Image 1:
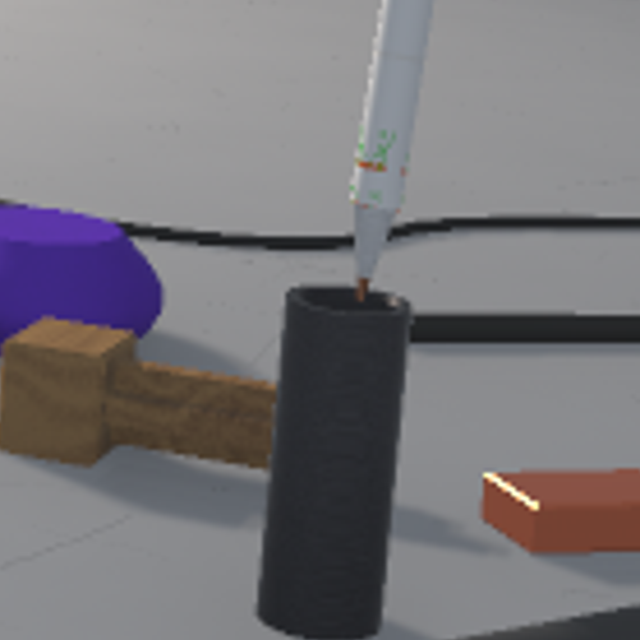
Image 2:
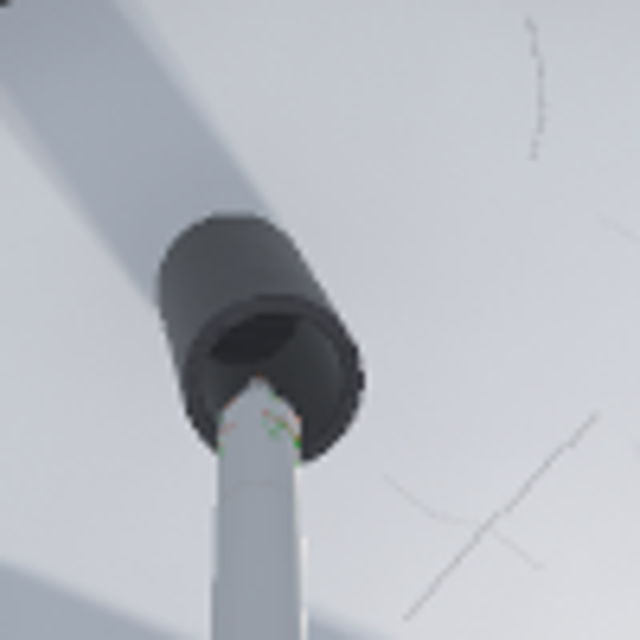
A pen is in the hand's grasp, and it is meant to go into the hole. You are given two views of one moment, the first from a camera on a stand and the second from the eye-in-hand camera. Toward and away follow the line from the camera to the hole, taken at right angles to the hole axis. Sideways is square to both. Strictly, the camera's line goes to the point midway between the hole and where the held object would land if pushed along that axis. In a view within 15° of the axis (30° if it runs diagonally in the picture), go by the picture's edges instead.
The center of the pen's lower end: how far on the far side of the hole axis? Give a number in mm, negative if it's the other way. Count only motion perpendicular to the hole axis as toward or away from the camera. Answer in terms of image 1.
-0.2
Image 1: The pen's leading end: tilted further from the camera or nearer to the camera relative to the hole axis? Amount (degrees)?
nearer, 8°
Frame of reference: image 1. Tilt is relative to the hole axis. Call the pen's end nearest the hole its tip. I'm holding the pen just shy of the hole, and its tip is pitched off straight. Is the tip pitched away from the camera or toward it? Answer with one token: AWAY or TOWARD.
TOWARD
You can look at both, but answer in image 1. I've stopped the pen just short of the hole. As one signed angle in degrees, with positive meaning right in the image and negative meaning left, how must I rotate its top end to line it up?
-4°
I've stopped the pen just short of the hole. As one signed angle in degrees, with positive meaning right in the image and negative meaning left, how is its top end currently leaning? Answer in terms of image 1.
4°
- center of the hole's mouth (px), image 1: (348, 299)
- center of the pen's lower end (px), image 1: (360, 300)
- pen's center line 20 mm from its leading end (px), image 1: (382, 159)
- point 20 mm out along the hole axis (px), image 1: (362, 160)
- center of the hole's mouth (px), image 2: (273, 383)
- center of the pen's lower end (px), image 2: (258, 377)
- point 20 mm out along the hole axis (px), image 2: (295, 436)
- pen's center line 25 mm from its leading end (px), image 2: (258, 476)
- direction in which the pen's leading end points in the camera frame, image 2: [0.00, -0.34, 0.94]
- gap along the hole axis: 0.2 mm
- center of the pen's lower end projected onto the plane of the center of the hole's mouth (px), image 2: (258, 377)
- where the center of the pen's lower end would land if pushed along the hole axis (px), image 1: (359, 301)
